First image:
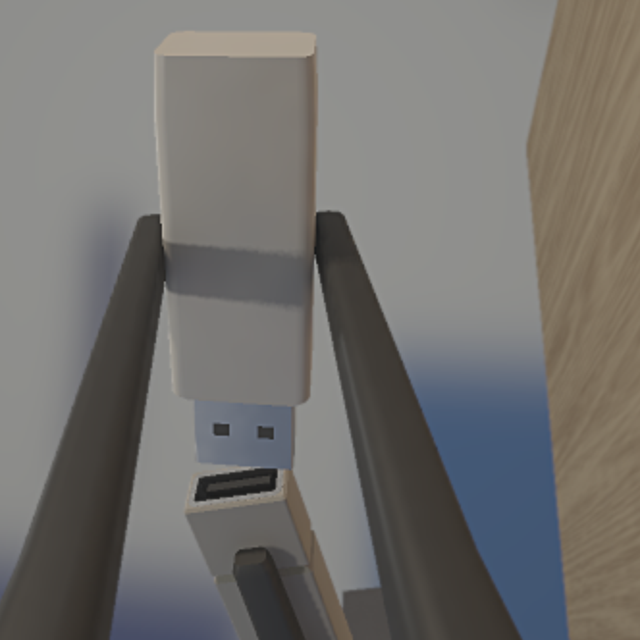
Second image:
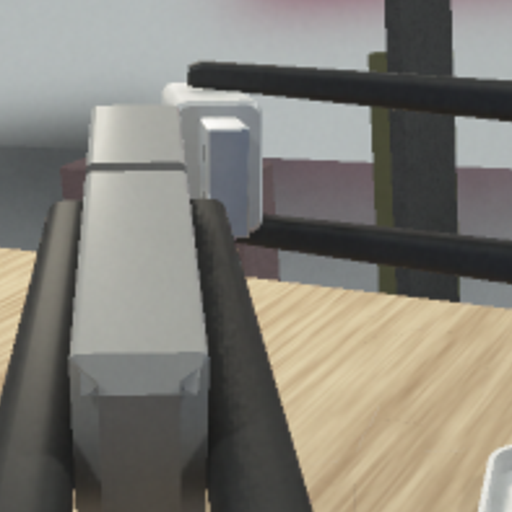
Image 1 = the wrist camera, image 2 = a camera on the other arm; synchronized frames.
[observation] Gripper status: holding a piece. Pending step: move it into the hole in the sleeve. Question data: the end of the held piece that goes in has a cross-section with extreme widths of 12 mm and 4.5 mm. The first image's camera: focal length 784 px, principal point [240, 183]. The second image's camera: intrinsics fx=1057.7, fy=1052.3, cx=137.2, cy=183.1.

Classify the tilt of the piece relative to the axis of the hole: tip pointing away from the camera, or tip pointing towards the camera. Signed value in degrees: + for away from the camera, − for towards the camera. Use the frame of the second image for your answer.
-15.8
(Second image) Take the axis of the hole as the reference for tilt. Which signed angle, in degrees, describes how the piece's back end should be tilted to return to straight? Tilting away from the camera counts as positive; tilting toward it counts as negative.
-15.8°
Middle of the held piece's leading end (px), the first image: [246, 454]
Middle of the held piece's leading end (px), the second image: [228, 184]
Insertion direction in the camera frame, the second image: [0.01, 0.42, -0.91]
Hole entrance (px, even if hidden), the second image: [136, 181]
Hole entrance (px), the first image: [236, 484]
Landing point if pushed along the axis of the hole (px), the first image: [276, 533]
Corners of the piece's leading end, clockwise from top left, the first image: [201, 438], [295, 445], [293, 471], [195, 464]
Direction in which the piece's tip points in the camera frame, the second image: [0.01, 0.16, -0.99]
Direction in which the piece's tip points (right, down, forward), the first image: [0.02, 0.92, 0.40]
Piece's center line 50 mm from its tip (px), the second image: [196, 133]
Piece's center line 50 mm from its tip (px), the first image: [237, 62]
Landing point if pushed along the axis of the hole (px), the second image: [240, 244]
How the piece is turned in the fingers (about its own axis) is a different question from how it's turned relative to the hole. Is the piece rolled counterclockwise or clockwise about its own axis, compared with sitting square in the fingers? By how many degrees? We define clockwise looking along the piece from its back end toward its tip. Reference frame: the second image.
Clockwise, 7.5°
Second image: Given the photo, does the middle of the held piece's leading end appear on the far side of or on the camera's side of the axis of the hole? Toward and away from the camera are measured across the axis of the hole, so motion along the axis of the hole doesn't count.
Far side
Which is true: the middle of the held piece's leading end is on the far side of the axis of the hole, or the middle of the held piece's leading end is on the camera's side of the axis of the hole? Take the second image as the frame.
Far side
